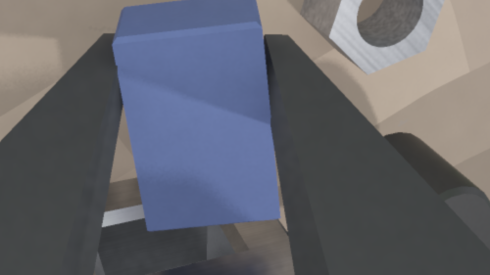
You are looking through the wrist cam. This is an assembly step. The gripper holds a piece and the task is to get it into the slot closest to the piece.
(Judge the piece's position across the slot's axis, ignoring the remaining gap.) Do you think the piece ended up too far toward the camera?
Yes
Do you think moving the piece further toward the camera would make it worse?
Yes
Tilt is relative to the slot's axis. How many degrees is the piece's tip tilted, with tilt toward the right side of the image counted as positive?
7°
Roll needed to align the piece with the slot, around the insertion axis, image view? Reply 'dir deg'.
ccw 19
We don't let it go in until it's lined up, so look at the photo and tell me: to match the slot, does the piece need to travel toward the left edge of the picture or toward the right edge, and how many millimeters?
Toward the left edge, 10.2 mm
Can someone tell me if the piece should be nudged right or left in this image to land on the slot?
It should be nudged left.
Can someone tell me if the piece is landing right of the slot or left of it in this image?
It's landing right of it.
